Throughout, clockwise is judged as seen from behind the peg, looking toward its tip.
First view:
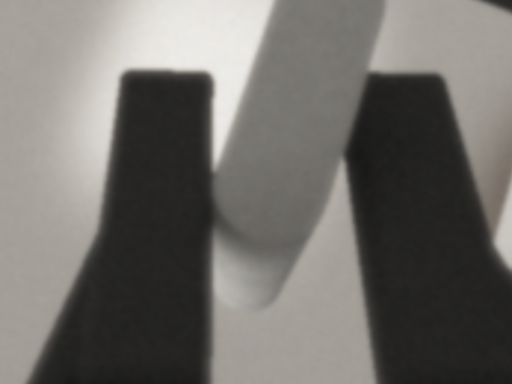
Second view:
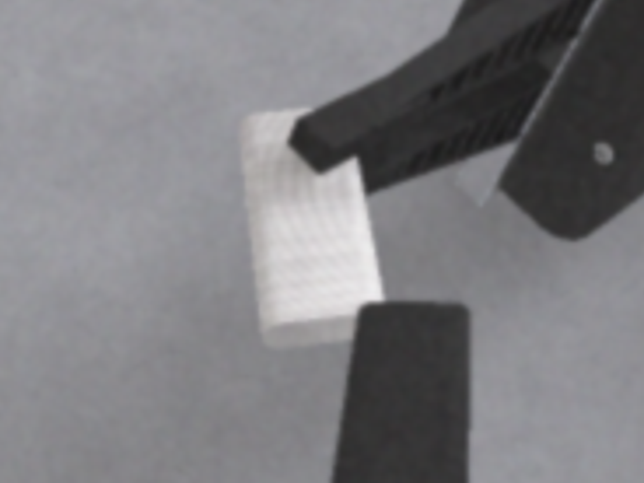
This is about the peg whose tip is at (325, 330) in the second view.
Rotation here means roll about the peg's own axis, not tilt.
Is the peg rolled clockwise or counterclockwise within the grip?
Clockwise
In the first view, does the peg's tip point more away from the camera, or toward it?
Away
